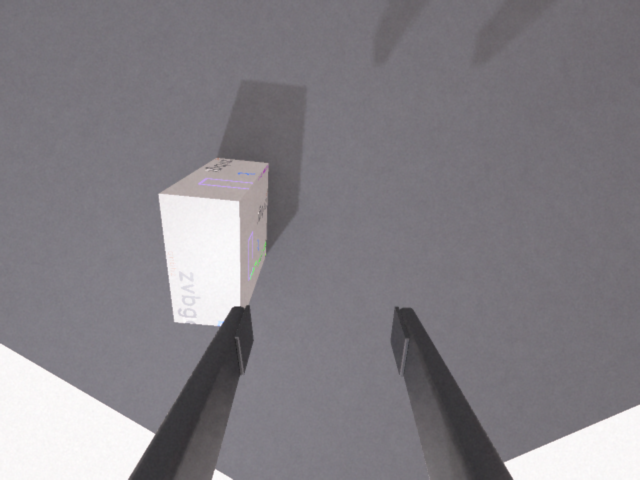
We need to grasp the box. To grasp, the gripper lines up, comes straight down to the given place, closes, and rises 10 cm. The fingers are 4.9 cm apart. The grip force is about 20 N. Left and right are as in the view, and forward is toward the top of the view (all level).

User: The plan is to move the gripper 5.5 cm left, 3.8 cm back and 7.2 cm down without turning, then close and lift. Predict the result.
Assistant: A finger hits the box on the way in.

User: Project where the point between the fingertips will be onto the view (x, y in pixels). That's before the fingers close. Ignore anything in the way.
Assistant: (232, 293)
